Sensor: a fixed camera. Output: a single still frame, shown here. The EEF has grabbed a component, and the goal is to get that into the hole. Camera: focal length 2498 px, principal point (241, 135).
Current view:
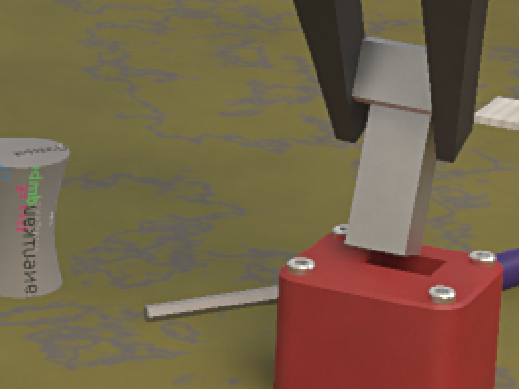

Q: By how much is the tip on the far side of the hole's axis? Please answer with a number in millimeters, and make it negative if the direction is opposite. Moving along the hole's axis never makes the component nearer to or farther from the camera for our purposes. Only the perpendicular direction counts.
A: 1.5

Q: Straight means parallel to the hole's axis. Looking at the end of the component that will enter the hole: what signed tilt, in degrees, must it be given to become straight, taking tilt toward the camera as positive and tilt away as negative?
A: -15°

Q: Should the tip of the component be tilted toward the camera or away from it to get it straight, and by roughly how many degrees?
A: Away from the camera, 15°

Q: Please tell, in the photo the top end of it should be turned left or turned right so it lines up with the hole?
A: left

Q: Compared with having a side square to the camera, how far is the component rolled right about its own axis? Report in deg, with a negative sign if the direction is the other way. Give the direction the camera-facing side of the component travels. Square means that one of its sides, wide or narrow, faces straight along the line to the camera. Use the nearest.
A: -19
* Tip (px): (382, 249)
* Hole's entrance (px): (404, 260)
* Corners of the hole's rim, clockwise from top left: (362, 262), (382, 246), (447, 258), (428, 275)
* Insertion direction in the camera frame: [-0.04, 0.95, 0.30]
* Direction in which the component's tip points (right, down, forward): [-0.18, 0.98, 0.04]
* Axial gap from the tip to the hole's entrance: 1.9 mm
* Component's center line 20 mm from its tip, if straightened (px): (387, 169)
